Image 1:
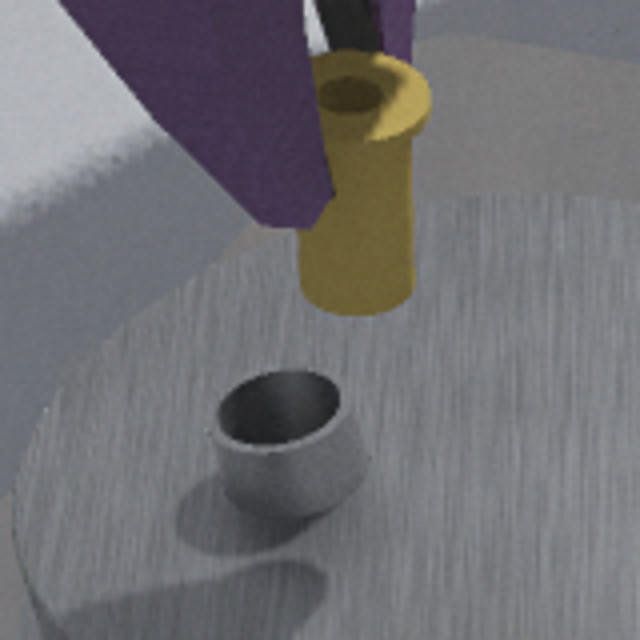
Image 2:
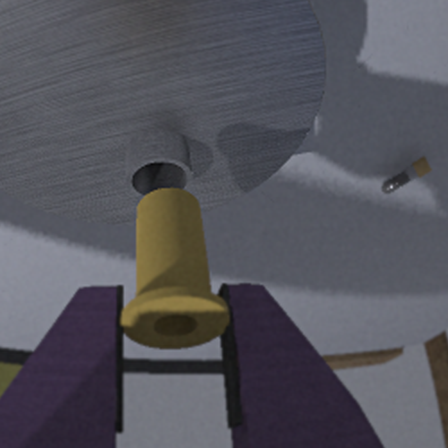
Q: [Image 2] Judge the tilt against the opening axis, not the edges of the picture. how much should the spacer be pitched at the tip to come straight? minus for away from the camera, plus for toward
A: +10°
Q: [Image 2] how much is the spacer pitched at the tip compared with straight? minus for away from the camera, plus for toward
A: -10°
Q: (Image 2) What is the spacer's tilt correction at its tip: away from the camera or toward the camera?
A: The tip needs 10° toward the camera.
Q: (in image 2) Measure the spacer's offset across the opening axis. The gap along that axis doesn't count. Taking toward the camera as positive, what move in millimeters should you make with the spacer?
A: -15.9 mm
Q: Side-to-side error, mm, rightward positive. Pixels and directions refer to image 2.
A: 1.7 mm
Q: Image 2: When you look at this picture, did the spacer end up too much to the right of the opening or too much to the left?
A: right
